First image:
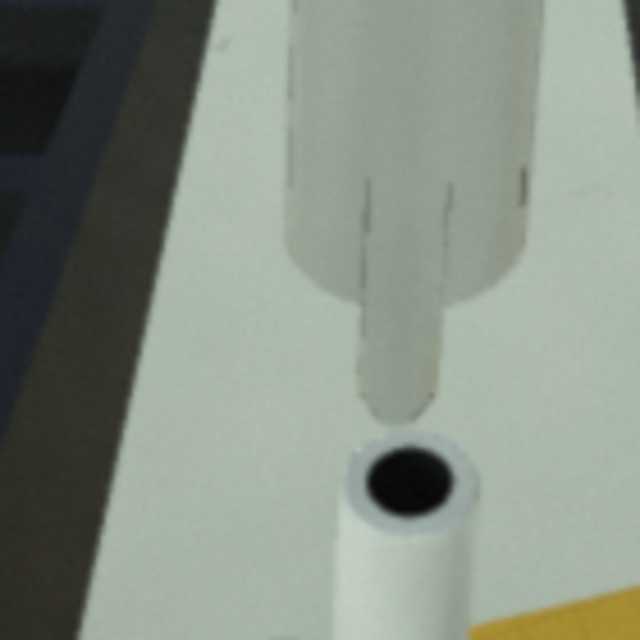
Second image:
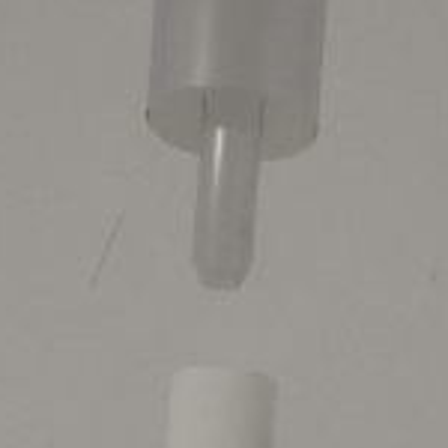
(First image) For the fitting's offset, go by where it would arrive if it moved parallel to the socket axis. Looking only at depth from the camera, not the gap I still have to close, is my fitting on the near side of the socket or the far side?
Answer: It's on the near side.
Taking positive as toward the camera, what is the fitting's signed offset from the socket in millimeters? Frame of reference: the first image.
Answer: +1.9 mm
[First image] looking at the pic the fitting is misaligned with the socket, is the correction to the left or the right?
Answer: to the right
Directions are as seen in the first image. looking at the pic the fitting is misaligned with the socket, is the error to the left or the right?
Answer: to the left
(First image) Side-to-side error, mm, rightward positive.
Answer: -1.3 mm
